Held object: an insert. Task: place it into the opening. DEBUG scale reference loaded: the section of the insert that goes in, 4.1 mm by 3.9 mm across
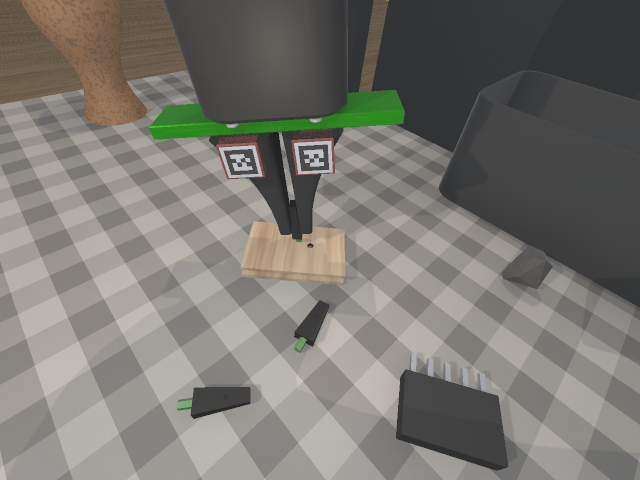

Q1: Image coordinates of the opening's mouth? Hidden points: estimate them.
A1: x=310, y=245
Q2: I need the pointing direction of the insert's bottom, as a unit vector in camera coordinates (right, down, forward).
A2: [0.07, 0.70, 0.72]
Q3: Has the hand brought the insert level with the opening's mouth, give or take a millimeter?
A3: Yes
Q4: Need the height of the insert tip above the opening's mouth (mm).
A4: 0.9 mm
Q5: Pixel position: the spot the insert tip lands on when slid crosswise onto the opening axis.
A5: x=310, y=244
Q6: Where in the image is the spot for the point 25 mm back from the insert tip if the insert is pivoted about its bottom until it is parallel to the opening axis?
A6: x=300, y=209
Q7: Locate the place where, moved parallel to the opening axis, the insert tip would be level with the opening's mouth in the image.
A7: x=298, y=241
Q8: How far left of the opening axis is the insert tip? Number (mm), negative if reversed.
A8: 7.2
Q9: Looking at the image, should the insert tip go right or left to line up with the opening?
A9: Right
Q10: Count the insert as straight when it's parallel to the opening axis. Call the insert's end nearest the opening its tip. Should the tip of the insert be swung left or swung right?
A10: It should be swung left.
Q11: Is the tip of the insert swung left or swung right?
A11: It's swung right.
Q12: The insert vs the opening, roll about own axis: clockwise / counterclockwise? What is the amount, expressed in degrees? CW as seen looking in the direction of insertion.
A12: Unclear from this view: probably between 21° clockwise and 27° counterclockwise. A closer look or another angle would help.
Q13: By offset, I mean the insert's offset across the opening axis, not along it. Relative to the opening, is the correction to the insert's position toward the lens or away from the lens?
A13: Toward the lens
